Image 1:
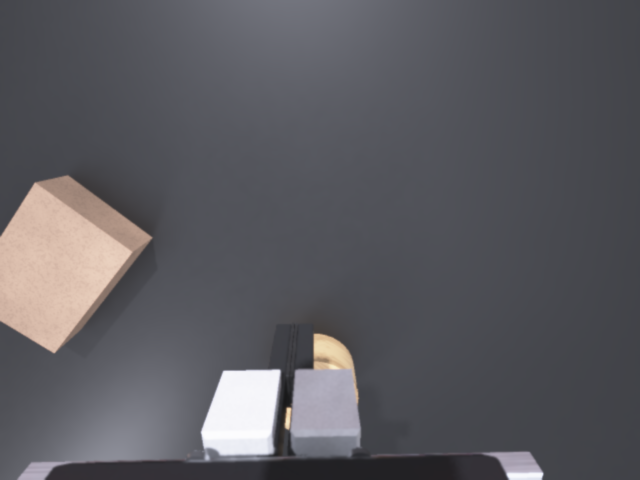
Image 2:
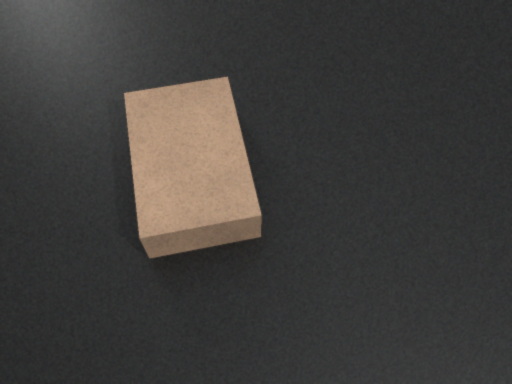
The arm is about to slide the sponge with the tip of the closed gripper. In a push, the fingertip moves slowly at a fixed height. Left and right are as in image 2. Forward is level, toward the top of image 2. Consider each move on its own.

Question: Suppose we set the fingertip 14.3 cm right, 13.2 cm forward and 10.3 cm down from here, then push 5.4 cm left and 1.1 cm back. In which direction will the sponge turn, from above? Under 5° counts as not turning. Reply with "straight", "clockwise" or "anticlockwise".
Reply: clockwise

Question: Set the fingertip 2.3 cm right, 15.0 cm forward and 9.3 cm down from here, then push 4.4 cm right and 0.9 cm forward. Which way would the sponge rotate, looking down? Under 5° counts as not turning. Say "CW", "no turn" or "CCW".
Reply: CW

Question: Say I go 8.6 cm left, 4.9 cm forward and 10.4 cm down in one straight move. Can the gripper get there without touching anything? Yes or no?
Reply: No

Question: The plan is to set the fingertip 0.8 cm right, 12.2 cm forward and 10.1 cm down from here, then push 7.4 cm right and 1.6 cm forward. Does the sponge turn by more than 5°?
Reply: No

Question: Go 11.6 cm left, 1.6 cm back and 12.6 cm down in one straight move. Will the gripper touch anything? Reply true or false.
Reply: true

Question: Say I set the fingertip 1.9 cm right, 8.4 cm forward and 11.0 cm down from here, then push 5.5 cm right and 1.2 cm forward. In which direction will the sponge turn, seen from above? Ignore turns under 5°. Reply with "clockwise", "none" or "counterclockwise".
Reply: counterclockwise

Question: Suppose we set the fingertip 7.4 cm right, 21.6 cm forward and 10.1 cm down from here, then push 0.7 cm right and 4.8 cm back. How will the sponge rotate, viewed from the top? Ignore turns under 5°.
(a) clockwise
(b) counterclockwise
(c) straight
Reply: c

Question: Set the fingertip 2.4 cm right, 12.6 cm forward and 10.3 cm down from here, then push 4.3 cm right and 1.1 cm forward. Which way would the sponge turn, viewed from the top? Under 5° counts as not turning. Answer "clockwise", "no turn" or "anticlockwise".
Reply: no turn

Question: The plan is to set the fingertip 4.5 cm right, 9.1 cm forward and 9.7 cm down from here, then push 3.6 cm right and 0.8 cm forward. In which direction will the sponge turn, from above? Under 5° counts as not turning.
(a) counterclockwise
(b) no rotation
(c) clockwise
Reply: a

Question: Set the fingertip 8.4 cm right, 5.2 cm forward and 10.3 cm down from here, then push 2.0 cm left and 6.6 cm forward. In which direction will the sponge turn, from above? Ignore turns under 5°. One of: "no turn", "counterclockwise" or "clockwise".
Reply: clockwise
